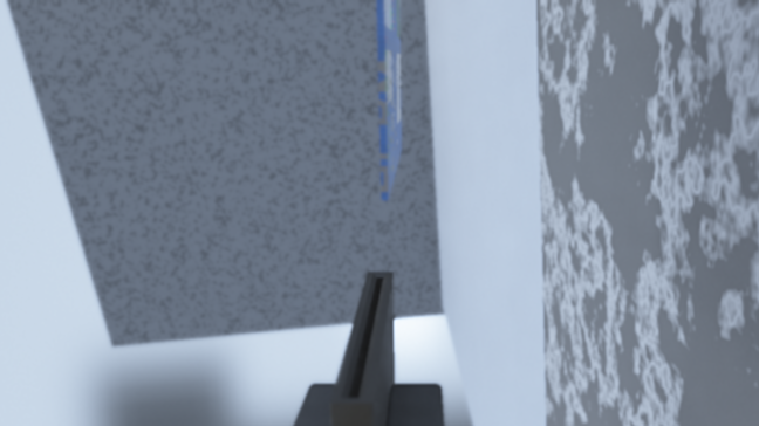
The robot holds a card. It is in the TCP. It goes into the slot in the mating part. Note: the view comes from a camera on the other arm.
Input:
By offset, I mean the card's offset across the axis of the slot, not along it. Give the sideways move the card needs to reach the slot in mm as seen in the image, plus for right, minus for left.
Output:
-4.4 mm

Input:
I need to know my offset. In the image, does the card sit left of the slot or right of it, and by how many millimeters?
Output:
Right of it, 4.4 mm

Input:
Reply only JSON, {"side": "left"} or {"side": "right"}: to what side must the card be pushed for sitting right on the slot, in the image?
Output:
{"side": "left"}

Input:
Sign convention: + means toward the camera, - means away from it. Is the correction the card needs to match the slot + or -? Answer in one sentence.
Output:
The correction is +.

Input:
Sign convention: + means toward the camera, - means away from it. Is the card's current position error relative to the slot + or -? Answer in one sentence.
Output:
The error is -.

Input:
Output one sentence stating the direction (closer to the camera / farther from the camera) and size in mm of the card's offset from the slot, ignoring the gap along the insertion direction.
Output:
The card is 11.7 mm farther from the camera.
